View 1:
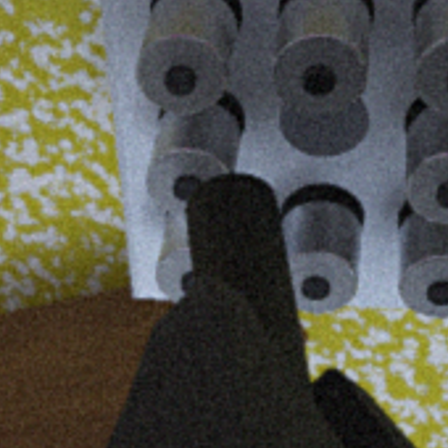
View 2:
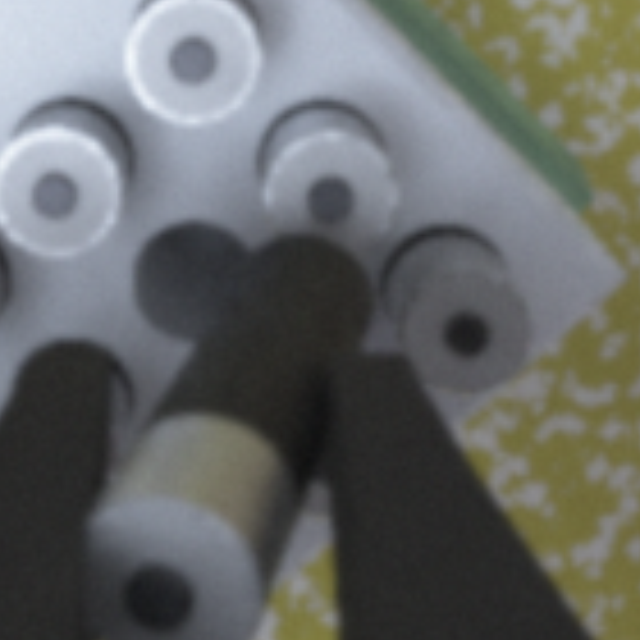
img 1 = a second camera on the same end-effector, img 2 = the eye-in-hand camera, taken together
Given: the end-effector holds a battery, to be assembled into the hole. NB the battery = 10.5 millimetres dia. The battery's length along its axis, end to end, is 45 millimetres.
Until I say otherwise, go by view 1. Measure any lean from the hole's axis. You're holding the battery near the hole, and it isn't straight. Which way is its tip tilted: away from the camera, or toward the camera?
toward
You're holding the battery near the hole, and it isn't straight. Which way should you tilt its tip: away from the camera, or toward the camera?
away
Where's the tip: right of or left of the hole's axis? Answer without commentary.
left
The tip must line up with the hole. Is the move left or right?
right
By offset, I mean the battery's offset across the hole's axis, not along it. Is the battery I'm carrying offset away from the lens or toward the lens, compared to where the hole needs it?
It's offset toward the lens.
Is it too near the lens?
Yes
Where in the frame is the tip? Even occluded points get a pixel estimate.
x=230, y=204
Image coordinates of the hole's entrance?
x=323, y=121
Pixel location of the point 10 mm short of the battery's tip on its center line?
x=240, y=267
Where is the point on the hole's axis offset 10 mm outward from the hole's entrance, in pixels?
x=319, y=169
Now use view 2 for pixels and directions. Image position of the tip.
x=305, y=297
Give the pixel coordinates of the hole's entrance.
x=194, y=281
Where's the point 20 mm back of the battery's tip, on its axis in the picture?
x=253, y=404
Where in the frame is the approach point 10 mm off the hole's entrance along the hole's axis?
x=192, y=314
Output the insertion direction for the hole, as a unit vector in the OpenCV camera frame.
[0.08, -0.18, 0.98]
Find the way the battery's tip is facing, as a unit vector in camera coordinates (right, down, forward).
[0.28, -0.25, 0.93]
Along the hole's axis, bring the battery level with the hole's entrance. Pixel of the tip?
x=295, y=231
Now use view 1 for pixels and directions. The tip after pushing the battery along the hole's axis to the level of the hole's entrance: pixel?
x=247, y=101
